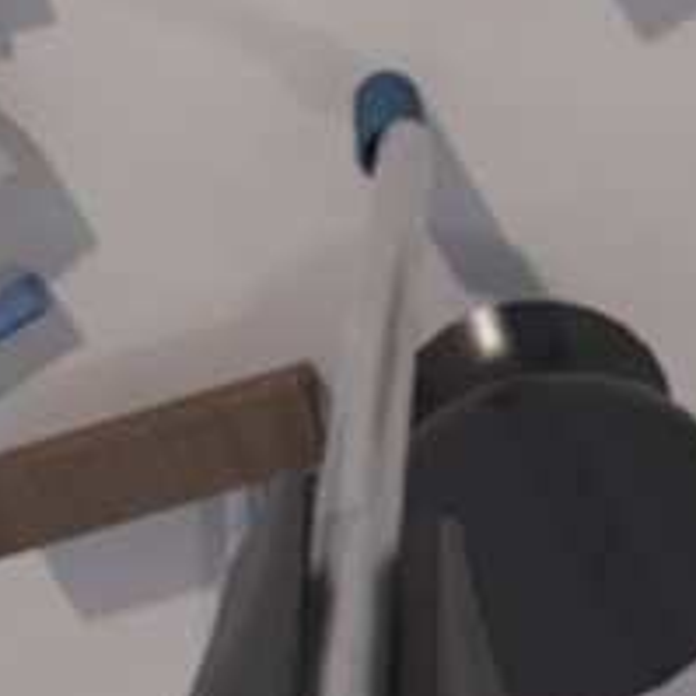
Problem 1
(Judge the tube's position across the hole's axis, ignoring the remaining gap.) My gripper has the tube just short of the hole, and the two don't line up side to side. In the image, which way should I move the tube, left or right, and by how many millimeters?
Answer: Left, 2.3 mm
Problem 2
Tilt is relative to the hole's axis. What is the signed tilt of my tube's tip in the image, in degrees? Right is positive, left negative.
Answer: 5°
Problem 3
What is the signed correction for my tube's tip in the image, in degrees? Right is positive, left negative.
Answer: -5°
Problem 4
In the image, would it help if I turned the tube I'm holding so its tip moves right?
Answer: No
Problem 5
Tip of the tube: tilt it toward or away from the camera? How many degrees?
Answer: Toward, 4°
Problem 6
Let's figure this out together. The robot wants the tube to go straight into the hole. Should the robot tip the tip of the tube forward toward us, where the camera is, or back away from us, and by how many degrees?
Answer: Forward toward us, 4 degrees.
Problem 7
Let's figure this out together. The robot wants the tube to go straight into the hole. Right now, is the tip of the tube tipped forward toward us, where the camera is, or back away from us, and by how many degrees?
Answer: Back away from us, 4 degrees.
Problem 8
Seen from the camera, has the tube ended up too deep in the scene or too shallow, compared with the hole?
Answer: Too shallow
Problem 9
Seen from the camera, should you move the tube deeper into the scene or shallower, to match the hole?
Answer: Deeper
